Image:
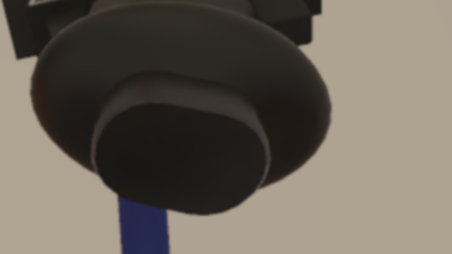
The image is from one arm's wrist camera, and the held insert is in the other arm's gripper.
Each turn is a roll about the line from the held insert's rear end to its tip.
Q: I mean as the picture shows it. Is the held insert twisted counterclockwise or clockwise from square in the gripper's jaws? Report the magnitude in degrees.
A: 23 degrees clockwise
